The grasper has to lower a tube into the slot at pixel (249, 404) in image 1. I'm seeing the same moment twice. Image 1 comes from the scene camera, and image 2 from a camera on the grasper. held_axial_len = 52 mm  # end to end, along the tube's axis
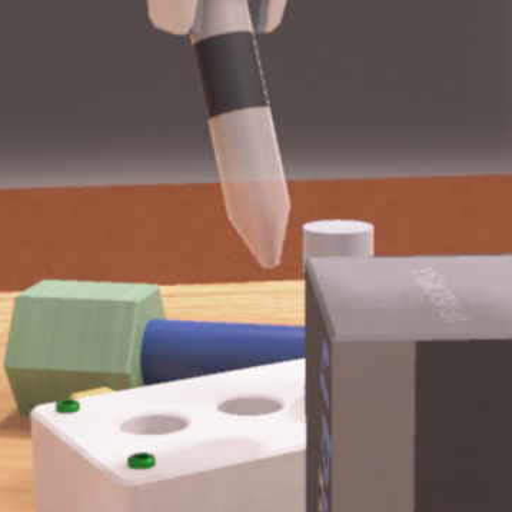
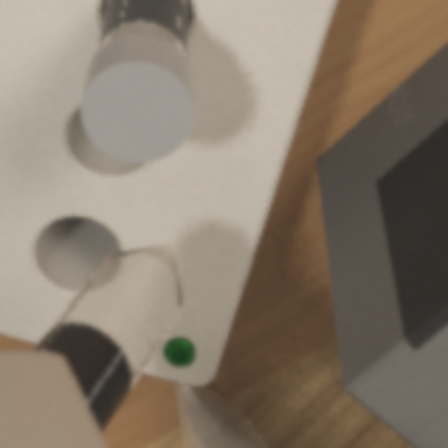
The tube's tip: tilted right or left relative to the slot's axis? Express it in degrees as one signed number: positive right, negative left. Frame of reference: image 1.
11
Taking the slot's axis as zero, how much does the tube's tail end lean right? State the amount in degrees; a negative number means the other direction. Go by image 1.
-11
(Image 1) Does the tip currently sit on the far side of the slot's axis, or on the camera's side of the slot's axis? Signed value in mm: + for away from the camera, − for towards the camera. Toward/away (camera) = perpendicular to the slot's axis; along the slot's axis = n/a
-7
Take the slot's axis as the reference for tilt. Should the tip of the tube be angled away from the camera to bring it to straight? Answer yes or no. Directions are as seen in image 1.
yes
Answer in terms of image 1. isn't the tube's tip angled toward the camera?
yes
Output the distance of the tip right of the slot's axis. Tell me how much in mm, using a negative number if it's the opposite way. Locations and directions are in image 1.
4
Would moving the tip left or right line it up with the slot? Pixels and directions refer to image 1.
Left
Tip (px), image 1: (271, 266)
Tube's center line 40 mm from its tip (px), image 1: (221, 31)
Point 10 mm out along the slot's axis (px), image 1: (249, 348)
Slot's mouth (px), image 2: (111, 138)
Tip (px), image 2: (165, 254)
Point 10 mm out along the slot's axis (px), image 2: (106, 174)
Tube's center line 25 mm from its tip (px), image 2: (87, 363)
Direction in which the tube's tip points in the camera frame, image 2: [0.48, -0.31, 0.82]
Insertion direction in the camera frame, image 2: [0.19, -0.34, 0.92]
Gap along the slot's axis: 26 mm
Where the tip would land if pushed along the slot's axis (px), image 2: (170, 155)
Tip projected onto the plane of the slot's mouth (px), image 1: (272, 417)
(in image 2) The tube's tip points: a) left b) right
b
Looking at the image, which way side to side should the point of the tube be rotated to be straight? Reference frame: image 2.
Left
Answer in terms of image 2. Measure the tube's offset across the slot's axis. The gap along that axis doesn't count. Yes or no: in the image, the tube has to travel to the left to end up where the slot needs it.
Yes
